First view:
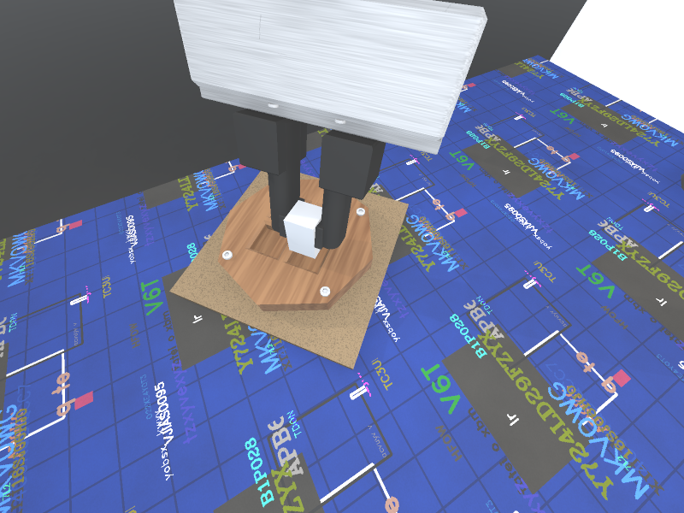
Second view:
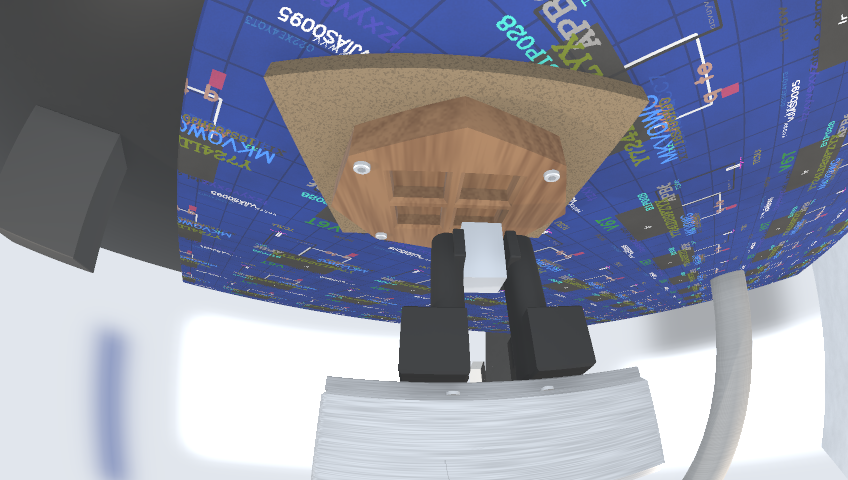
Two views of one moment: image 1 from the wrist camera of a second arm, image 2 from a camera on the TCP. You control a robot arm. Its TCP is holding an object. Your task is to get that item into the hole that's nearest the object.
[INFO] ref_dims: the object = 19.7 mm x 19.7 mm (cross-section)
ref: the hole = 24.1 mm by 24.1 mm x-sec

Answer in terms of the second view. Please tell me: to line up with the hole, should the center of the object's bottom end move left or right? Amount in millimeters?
left, 0.3 mm
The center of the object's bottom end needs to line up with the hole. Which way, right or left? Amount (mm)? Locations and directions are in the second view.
left, 0.3 mm
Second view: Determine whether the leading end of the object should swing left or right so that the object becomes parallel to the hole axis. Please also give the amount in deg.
right, 1°
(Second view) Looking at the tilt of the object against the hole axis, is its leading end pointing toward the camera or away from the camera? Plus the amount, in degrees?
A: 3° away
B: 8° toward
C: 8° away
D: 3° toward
C
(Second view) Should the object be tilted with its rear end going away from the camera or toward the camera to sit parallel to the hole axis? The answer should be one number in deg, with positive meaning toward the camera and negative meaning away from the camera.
-8
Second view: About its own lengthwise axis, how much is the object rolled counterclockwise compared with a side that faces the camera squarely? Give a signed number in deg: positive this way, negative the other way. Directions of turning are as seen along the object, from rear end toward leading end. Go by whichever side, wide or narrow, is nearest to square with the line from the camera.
-11
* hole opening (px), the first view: [308, 252]
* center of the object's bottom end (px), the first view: [308, 244]
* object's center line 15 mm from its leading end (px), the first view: [306, 229]
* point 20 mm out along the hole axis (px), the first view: [304, 237]
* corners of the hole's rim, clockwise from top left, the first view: [300, 234], [329, 244], [316, 271], [286, 260]
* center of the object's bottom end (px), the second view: [478, 232]
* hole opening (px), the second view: [477, 220]
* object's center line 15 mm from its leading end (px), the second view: [480, 258]
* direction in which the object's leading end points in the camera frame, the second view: [0.01, -0.86, 0.51]
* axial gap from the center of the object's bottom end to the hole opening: 8.1 mm
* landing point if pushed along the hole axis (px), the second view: [478, 218]
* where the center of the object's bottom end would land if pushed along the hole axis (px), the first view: [309, 249]
